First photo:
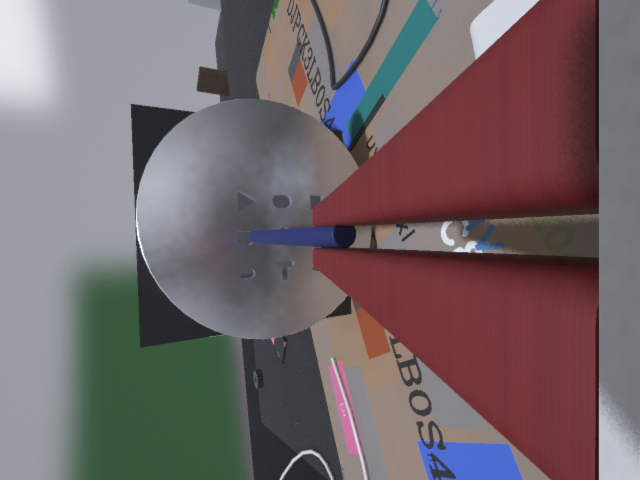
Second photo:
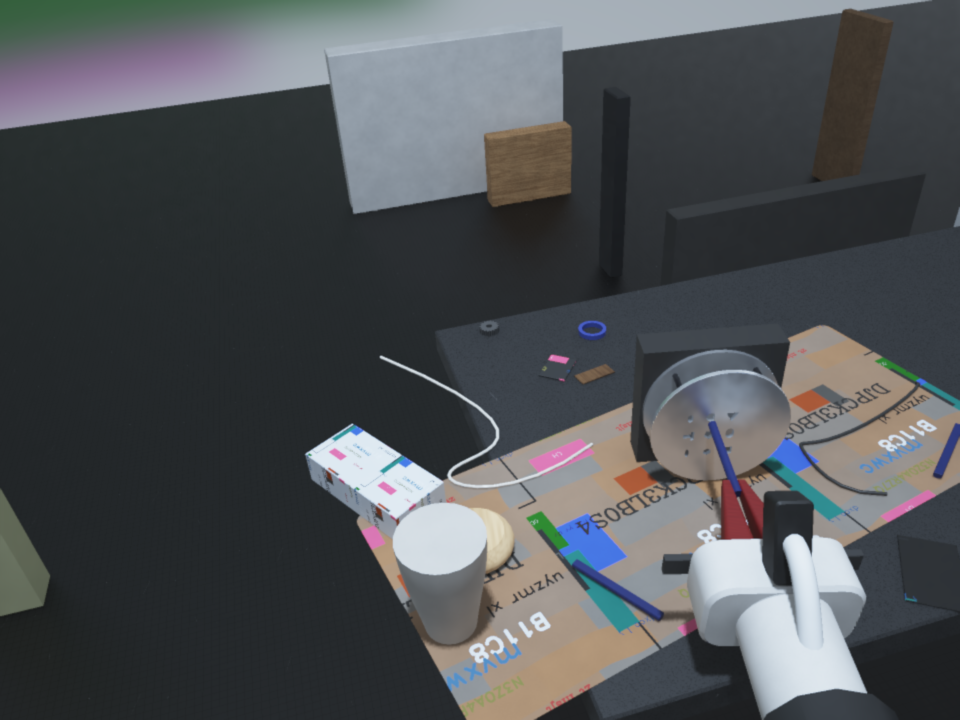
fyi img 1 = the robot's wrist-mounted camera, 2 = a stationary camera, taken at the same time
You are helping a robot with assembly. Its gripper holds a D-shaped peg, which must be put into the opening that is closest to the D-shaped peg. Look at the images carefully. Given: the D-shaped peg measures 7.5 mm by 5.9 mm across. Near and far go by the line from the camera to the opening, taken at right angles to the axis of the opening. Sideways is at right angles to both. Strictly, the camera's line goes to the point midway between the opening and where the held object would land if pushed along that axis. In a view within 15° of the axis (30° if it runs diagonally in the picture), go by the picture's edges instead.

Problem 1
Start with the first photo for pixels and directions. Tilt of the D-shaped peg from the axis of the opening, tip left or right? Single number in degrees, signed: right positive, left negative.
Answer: -1
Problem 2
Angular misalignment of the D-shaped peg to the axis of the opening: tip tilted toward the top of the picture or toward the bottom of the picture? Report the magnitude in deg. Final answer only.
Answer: 2° up
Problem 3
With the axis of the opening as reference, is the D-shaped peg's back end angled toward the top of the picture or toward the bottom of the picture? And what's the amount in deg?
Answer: 2° down
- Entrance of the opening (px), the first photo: (245, 237)
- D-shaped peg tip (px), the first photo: (257, 235)
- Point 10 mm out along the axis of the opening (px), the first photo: (251, 236)
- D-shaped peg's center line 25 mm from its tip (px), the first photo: (274, 235)
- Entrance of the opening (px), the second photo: (711, 417)
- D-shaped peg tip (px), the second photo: (712, 423)
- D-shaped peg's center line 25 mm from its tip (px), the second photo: (719, 444)
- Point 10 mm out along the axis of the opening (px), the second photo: (715, 425)
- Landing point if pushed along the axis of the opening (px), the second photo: (711, 421)
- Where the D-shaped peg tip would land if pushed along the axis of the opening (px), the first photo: (255, 236)
